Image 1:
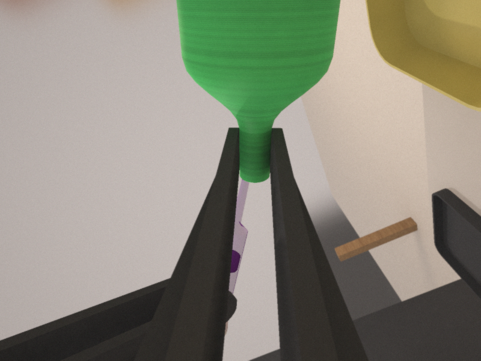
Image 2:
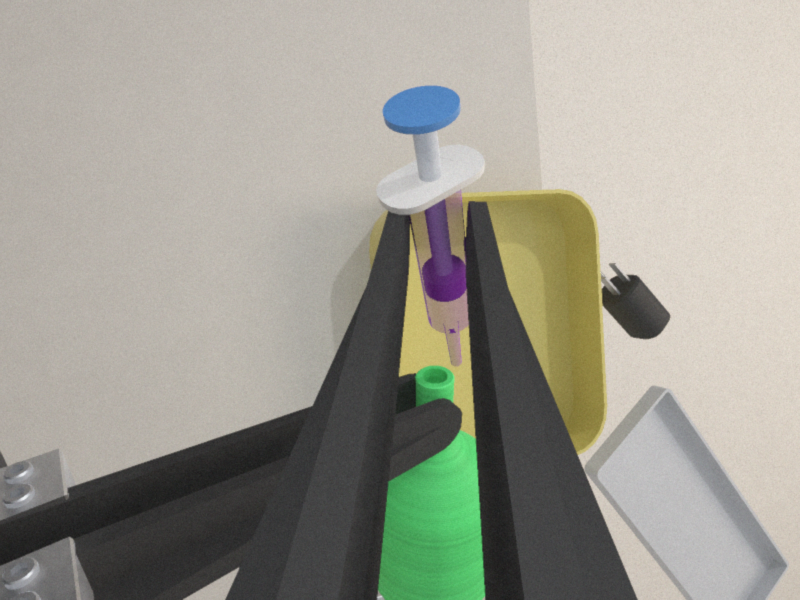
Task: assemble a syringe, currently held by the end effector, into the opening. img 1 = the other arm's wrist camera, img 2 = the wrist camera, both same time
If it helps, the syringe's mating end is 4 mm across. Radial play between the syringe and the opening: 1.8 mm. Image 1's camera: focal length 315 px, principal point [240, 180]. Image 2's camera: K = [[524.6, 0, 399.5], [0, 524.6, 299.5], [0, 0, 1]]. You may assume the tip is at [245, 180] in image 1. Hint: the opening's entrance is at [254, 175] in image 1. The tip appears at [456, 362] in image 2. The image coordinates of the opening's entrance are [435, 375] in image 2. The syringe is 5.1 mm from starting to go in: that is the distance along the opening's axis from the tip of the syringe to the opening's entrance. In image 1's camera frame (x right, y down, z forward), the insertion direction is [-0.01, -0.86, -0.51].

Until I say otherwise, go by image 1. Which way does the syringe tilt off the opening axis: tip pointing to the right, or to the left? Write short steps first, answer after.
Tip at [245, 180]
20 mm back along its center line: [235, 225]
If it were straight, that would be at [245, 219]
The difference has a component of 9.9 px to the left
At about 2.33 px/mm, that's 9.9 / 2.33 = 4.2 mm
Its tail end leans asin(4.2 / 20) = 12° that way, so its tip points to the right
Answer: Right
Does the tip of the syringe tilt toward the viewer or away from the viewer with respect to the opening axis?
Away
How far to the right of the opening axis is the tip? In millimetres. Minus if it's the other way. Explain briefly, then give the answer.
Tip at [245, 180], opening at [254, 175]
Gap along the axis ≈ 5.1 mm
Pushed straight in, it lands at [245, 169]
Its miss has a component of 8.9 px to the left
Scale that way ≈ 2.56 px/mm
Offset = 8.9 / 2.56 = 3.5 mm
Answer: -3.5
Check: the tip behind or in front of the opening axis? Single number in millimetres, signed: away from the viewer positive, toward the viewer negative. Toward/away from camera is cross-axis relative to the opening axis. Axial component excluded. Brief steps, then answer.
Image 1: tip at [245, 180], opening at [254, 175]
Image 2: tip at [456, 362], opening at [435, 375]
Let g be the gap along the axis, d the offset away from image 1's camera, and s the offset to the right in image 1
s ≈ -3.5 mm
In image 1 it looks 1.9 mm out along the axis: 0.87 g - 0.5 d - 0.01 s = 1.9
In image 2 it looks 4.2 mm out along the axis: 0.8 g + 0.36 d + 0.48 s = 4.2
Solving: g = 5.1 mm, d = 5.1 mm
Answer: 5.1
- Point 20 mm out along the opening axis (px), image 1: [253, 217]
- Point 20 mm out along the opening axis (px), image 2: [436, 318]
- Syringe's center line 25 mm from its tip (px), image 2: [448, 307]
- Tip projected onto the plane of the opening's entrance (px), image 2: [455, 376]
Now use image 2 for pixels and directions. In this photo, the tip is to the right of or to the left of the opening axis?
Right
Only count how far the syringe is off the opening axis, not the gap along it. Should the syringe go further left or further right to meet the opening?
left
